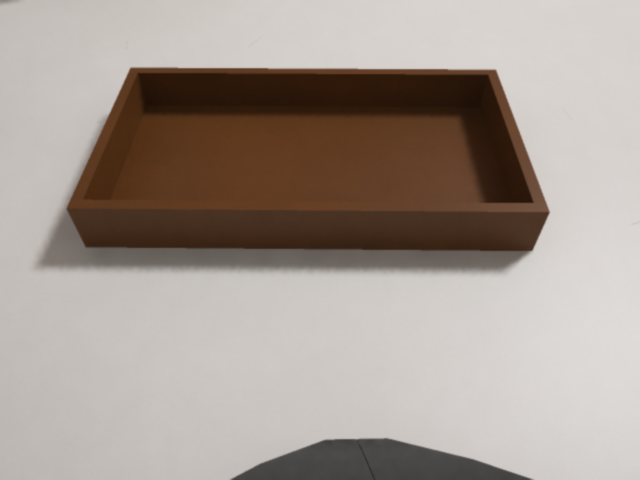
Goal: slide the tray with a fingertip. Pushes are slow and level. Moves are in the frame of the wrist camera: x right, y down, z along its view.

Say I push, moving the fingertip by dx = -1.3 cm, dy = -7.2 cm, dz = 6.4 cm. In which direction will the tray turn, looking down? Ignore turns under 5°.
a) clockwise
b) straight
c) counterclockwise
b
